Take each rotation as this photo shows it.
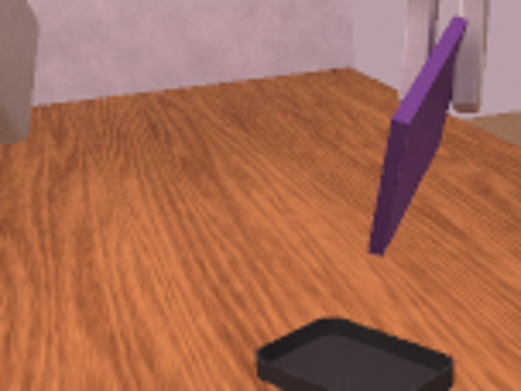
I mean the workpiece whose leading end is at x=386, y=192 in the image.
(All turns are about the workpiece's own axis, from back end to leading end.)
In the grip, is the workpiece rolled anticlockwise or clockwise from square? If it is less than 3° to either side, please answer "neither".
Clockwise
